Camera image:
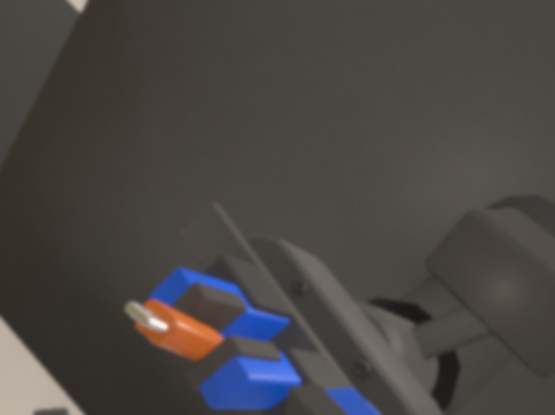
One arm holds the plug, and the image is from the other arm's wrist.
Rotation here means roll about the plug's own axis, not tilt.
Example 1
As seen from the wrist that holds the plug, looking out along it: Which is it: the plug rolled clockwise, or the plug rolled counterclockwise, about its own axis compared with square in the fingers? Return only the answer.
Clockwise
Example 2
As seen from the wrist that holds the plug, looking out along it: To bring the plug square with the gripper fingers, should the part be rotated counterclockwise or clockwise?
Counterclockwise
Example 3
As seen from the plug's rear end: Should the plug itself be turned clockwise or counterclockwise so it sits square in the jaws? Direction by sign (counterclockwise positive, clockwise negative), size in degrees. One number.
19
